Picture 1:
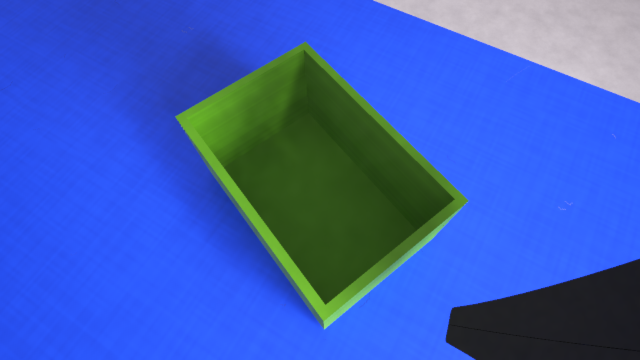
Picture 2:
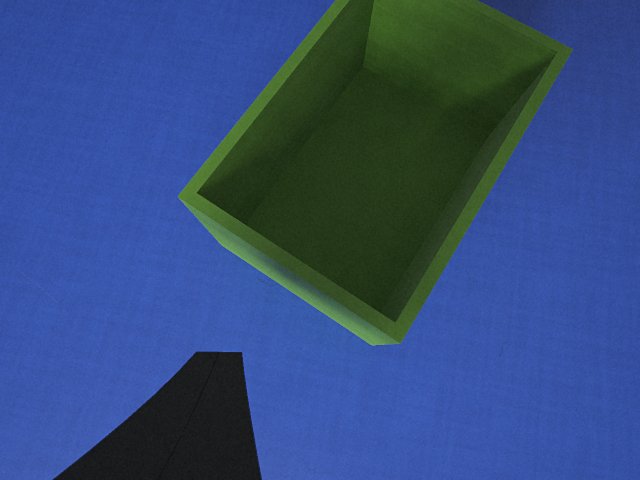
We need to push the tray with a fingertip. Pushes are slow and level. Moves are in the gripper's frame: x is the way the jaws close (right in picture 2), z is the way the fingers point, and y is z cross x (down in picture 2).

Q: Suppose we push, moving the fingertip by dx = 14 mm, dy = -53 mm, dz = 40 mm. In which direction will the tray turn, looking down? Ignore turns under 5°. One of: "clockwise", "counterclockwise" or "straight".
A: clockwise

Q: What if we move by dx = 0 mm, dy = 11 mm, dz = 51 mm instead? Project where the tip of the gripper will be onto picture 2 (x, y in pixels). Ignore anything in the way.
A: (251, 301)

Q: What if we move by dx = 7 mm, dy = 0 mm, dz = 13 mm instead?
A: (252, 332)

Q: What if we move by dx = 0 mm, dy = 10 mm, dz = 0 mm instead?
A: (221, 386)
